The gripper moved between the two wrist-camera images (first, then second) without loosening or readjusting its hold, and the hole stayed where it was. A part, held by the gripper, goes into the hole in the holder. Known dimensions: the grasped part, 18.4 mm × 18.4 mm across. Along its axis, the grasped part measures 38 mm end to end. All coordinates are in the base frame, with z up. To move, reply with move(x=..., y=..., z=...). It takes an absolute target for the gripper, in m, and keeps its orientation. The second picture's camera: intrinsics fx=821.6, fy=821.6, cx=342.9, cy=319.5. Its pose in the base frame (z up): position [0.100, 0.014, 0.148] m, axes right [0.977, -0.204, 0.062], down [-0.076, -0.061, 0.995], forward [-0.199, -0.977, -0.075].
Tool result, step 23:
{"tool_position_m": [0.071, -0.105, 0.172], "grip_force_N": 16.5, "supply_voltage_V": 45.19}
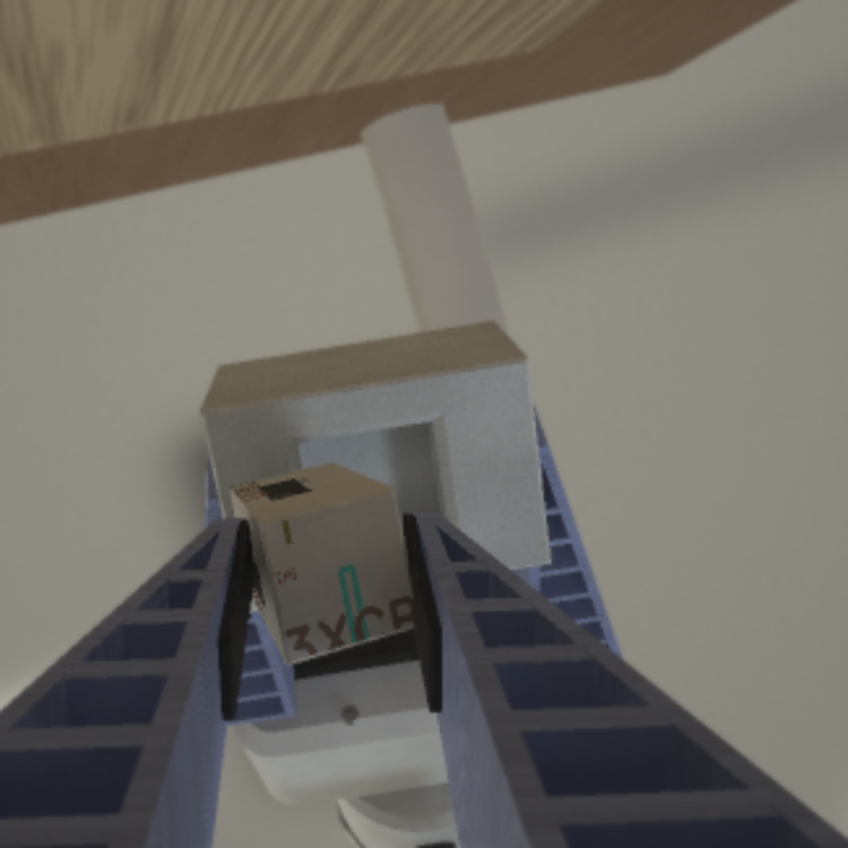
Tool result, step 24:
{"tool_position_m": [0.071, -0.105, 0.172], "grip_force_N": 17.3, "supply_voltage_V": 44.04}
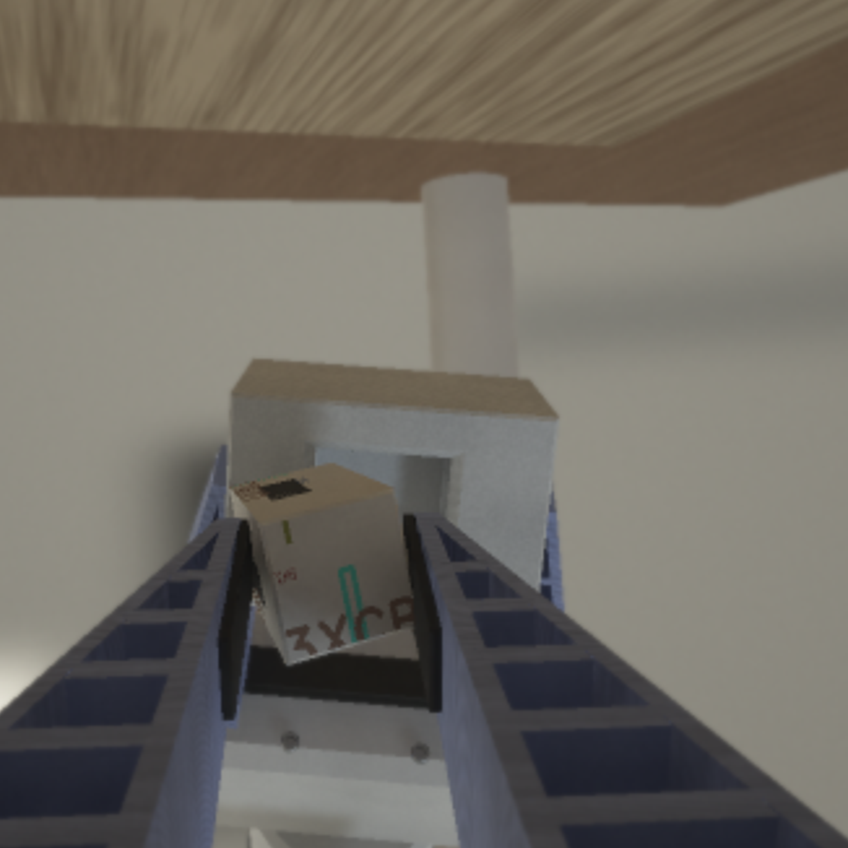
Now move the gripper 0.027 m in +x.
move(x=0.098, y=-0.105, z=0.172)
